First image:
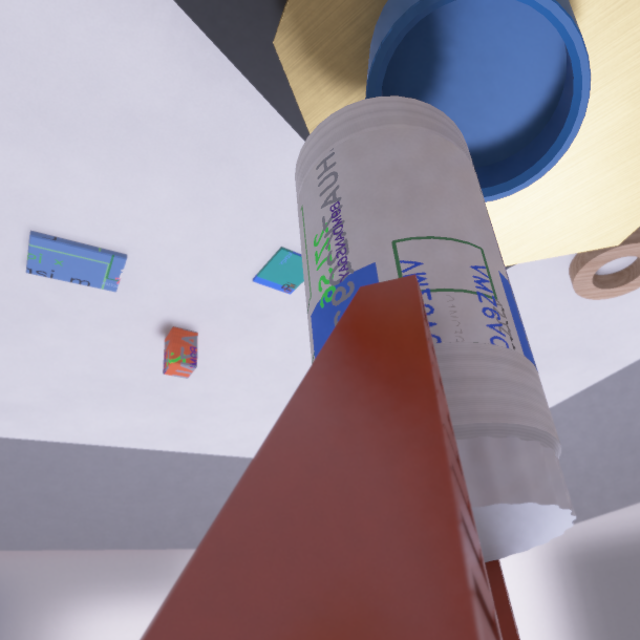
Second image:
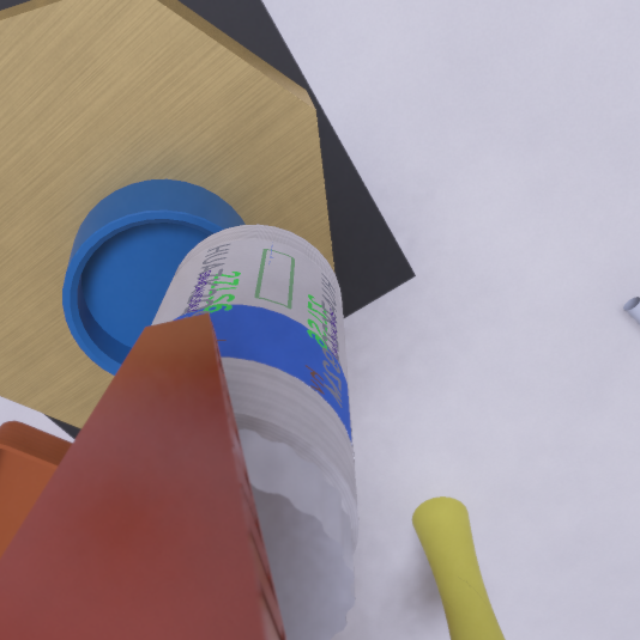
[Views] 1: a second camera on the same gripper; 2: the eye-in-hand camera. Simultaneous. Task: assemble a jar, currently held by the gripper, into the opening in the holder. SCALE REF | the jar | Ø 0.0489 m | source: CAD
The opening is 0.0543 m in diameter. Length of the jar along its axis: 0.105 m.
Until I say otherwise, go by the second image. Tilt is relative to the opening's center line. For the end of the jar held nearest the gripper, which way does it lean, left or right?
left
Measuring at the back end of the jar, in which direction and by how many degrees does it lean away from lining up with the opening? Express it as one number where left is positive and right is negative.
+9°
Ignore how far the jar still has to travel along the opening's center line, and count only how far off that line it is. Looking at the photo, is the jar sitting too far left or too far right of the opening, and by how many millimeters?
Too far right, 26.9 mm
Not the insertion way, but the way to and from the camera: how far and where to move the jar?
8.1 mm farther from the camera
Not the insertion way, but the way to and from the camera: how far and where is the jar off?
8.1 mm too close to the camera
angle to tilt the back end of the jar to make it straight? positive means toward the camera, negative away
-8°
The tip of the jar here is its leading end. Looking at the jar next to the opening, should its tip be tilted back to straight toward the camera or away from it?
Its tip should be tilted back toward the camera.
